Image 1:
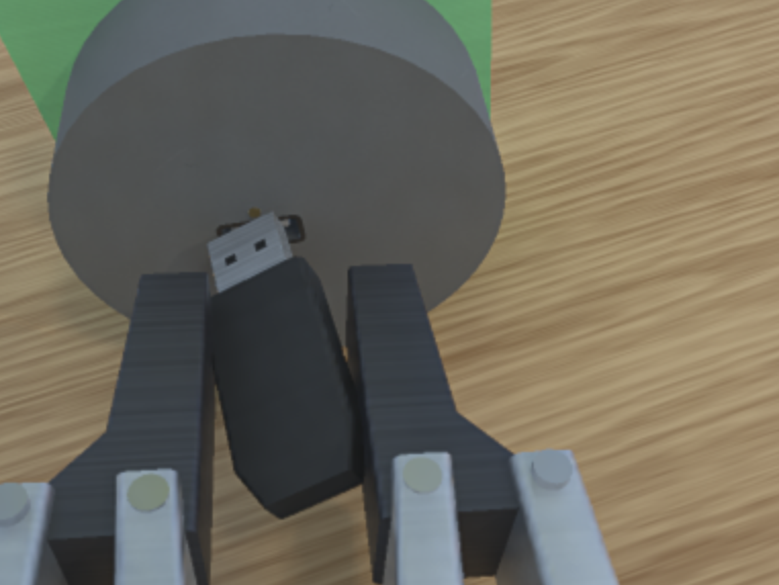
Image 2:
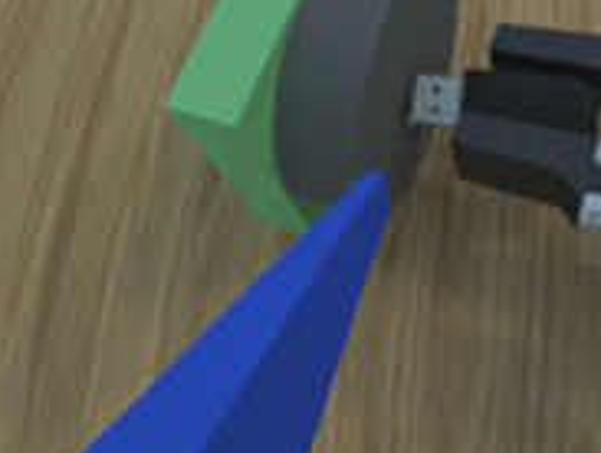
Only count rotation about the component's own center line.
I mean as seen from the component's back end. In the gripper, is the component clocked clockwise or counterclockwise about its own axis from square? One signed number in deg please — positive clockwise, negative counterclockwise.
-24
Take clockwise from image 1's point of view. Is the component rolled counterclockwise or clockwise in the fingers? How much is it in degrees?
24 degrees counterclockwise
